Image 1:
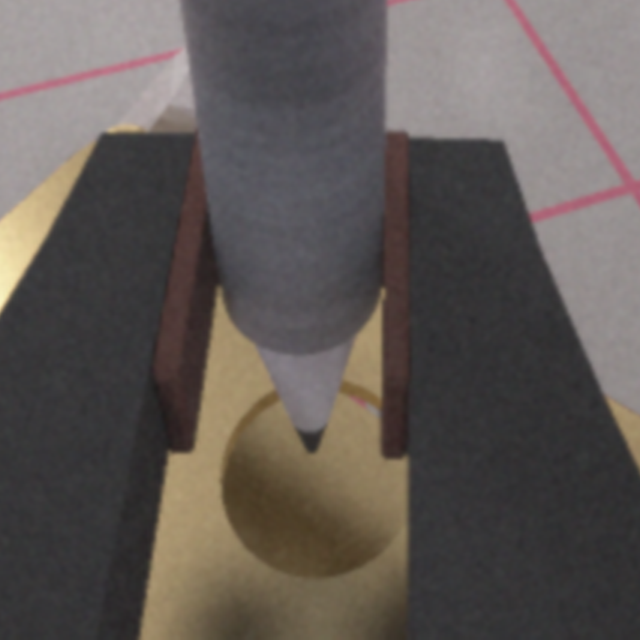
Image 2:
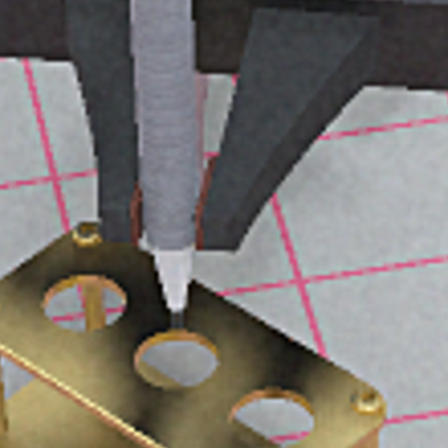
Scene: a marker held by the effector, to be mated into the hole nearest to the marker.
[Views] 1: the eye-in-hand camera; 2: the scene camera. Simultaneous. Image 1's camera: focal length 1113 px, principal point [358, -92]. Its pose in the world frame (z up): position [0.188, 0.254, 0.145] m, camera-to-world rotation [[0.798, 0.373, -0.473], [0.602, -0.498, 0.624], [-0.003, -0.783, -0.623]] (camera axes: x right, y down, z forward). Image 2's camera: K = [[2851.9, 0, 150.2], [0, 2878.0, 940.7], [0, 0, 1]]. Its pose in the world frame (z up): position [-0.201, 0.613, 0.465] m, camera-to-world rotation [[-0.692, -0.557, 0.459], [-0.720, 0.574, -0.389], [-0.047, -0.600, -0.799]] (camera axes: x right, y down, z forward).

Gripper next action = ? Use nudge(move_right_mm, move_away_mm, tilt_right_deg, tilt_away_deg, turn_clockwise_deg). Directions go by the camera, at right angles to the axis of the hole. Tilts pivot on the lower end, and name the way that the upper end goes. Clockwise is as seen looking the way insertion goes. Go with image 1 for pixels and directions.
nudge(0.5, 1.4, 0, 0, 0)
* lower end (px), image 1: [312, 447]
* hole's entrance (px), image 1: [318, 471]
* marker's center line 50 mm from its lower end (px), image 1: [288, 53]
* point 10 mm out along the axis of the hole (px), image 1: [315, 418]
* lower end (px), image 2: [177, 328]
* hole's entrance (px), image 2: [176, 359]
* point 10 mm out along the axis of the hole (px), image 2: [174, 324]
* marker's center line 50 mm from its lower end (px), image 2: [167, 138]
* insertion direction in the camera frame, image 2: [0.05, 0.60, 0.80]
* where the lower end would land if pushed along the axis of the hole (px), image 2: [178, 355]
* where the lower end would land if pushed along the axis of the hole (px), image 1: [314, 487]
